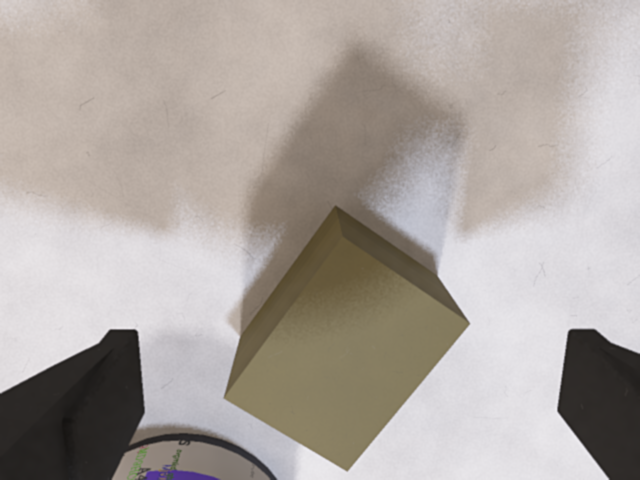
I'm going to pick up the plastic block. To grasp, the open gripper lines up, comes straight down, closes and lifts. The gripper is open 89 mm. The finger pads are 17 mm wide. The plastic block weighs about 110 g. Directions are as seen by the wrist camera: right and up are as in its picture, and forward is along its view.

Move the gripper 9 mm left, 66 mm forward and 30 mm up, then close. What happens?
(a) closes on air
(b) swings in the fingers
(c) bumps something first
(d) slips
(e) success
d
